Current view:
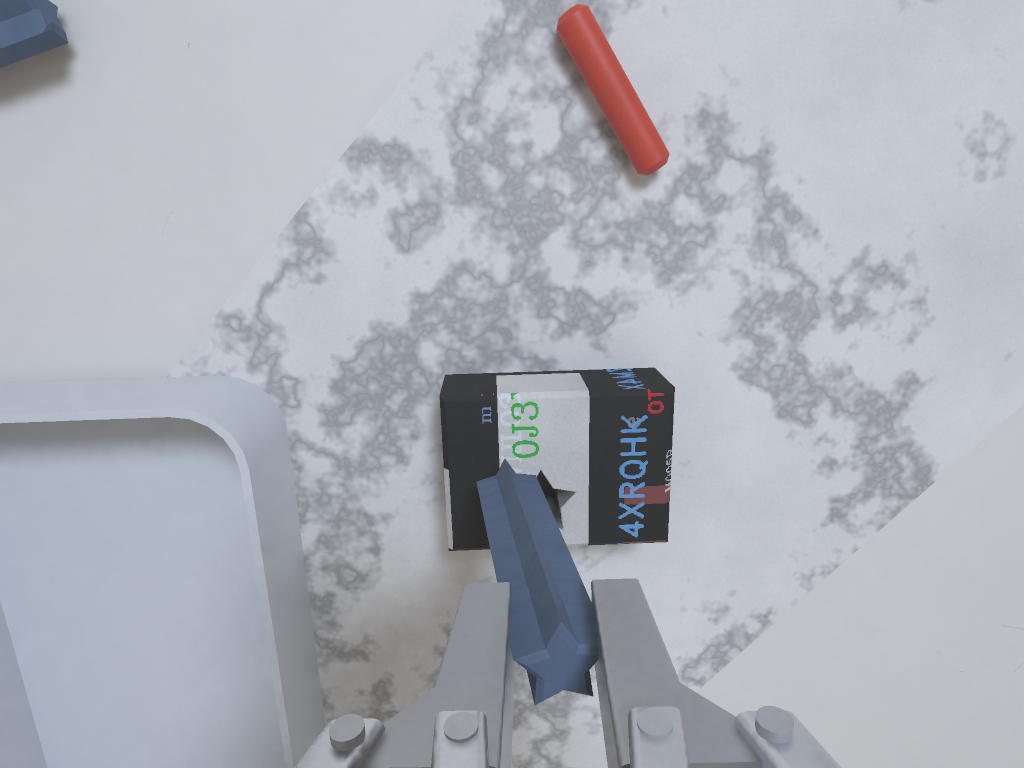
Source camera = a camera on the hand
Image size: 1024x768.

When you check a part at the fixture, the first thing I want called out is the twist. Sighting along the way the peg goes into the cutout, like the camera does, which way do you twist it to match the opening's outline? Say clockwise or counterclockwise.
clockwise

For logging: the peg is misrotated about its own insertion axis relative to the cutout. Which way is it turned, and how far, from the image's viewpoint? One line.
counterclockwise 2 degrees

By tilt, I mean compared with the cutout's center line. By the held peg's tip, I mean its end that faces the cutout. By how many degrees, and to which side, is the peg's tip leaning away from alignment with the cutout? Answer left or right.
6 degrees, left

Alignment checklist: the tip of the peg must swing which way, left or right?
right

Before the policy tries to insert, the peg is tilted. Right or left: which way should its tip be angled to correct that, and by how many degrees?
Right, 6 degrees

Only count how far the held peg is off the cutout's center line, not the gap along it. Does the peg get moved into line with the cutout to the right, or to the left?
right

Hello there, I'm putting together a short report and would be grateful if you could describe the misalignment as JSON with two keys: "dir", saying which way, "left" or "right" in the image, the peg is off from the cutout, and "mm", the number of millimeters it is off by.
{"dir": "left", "mm": 9.4}

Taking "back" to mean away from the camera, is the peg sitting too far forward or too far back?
too far forward

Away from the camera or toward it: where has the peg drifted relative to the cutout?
Toward it

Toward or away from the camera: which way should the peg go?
Away from the camera
